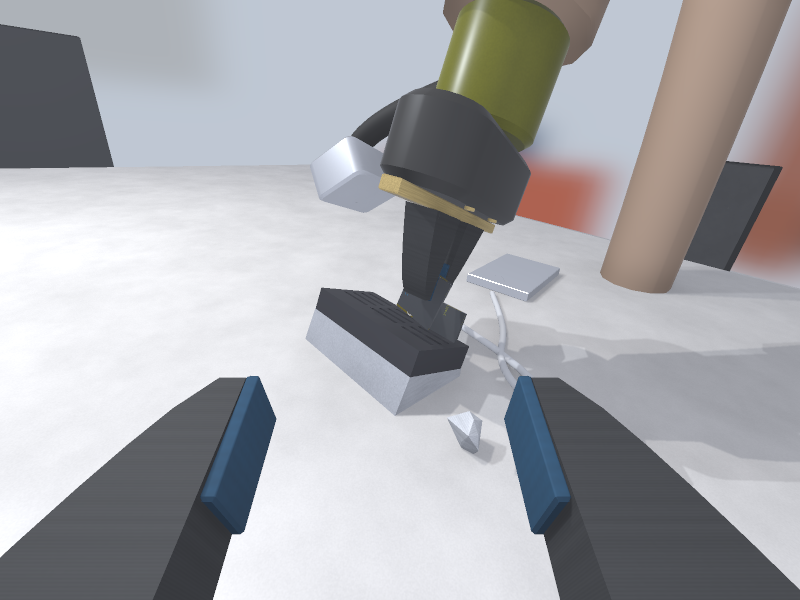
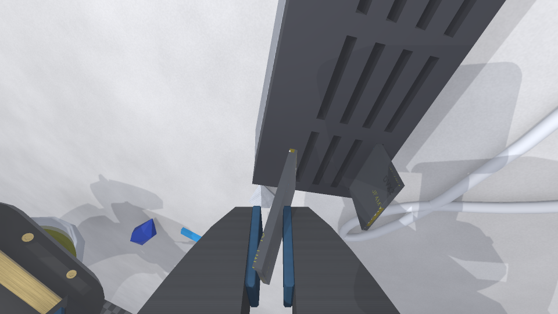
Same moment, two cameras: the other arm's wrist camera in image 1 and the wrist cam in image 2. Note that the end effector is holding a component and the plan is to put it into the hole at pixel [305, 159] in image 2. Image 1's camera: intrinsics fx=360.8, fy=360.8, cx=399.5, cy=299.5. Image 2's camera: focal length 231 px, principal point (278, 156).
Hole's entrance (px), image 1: (416, 335)
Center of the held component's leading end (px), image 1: (412, 317)
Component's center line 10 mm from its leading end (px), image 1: (418, 303)
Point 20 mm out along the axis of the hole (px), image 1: (427, 303)
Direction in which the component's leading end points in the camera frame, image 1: [-0.33, 0.77, 0.55]
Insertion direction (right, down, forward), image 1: [-0.30, 0.93, 0.22]
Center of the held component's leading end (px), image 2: (293, 171)
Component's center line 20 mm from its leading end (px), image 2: (275, 231)
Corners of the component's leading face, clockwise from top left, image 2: (290, 148), (297, 149), (295, 189), (289, 187)
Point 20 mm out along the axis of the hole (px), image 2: (310, 202)
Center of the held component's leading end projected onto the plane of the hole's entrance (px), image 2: (291, 150)
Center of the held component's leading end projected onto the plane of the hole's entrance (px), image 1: (406, 333)
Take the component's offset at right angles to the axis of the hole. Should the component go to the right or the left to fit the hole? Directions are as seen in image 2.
It should go to the right.
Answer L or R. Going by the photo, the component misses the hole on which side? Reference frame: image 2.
L
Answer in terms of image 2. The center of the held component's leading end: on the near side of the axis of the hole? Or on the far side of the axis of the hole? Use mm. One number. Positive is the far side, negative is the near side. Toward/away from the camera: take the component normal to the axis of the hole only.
-4.6
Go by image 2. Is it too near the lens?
Yes
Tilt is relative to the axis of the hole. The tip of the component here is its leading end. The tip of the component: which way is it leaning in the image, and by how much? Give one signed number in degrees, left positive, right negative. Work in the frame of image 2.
-17.6°
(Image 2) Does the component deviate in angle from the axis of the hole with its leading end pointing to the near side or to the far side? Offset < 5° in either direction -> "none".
Near side
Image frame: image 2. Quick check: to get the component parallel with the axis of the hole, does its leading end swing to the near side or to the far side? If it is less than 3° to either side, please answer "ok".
Far side
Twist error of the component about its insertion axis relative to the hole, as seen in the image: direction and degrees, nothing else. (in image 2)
counterclockwise 12.1°
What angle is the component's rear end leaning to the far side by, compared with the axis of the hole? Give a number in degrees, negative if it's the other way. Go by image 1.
-20.6
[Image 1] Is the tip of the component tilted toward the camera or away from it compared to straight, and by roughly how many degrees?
Away from the camera, 20.6°
